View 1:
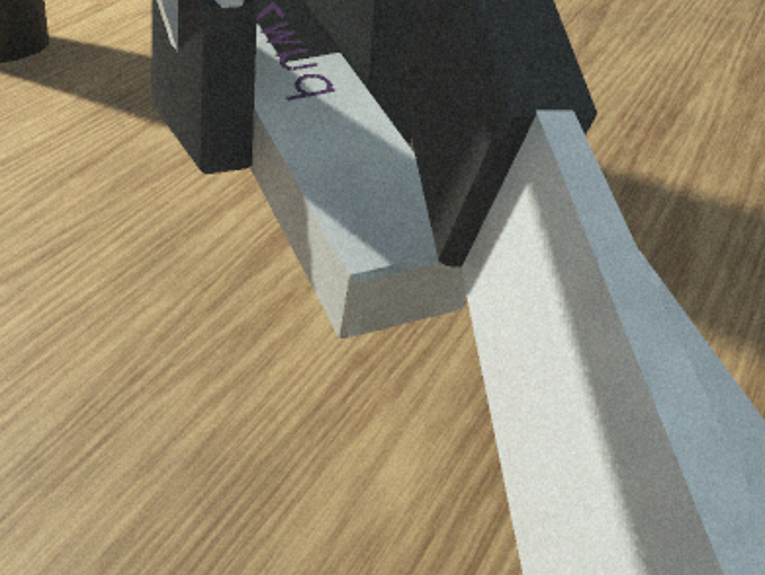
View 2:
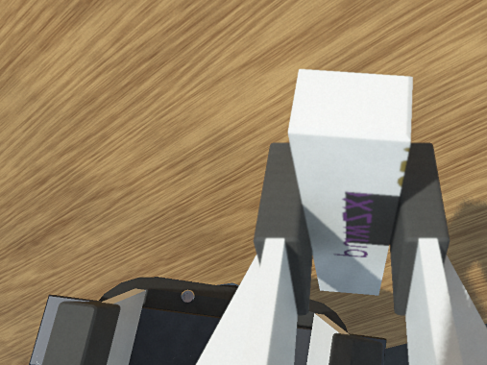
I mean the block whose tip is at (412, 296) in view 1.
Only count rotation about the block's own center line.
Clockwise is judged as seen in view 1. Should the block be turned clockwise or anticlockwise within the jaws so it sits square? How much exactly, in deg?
clockwise, 5°
